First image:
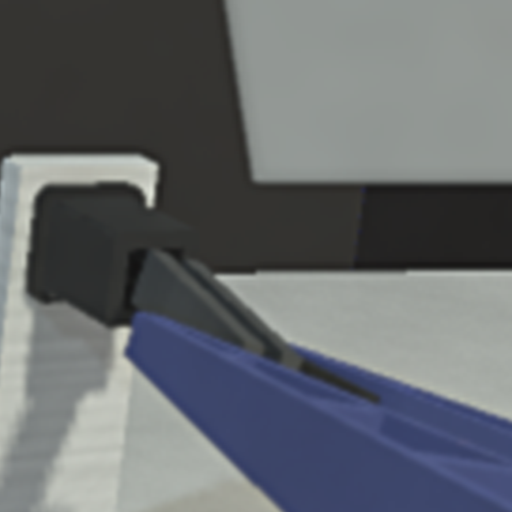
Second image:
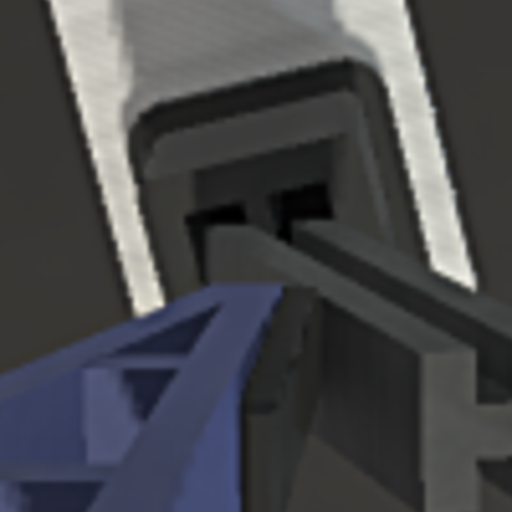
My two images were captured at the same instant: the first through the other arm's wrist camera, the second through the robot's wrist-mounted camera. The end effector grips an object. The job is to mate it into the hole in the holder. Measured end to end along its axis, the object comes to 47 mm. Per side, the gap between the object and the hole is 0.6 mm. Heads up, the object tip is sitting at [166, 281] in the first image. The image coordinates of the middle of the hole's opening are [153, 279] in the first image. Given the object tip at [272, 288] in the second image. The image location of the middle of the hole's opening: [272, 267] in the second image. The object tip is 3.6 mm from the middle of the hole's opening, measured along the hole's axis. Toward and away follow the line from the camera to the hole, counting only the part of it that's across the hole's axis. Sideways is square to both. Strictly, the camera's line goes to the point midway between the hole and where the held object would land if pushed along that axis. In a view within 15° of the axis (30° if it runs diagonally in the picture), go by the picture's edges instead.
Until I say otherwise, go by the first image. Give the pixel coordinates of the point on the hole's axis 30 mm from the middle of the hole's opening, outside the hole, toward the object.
[264, 340]

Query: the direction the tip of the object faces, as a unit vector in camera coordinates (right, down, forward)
[-0.38, -0.20, 0.91]

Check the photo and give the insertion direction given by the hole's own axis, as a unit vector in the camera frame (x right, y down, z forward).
[-0.61, -0.22, 0.76]

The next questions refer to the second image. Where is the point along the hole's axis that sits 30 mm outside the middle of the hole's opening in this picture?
[256, 374]

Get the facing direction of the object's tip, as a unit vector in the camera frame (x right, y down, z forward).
[-0.32, -0.17, 0.93]

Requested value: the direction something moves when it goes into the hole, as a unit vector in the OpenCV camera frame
[-0.06, -0.23, 0.97]

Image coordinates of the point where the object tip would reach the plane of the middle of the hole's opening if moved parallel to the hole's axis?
[274, 276]

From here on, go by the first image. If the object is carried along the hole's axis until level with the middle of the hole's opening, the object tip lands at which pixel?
[153, 275]

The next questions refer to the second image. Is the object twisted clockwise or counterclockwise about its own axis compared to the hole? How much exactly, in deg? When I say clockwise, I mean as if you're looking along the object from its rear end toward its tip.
13.3° clockwise

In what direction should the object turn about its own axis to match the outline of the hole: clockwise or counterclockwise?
counterclockwise

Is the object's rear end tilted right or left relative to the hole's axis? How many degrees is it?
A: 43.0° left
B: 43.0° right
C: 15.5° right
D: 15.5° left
C

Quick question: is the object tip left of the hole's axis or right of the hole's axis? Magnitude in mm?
0 mm

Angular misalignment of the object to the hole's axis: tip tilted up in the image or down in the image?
down

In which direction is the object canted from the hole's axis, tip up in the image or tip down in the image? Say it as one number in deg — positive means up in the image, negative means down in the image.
-2.5
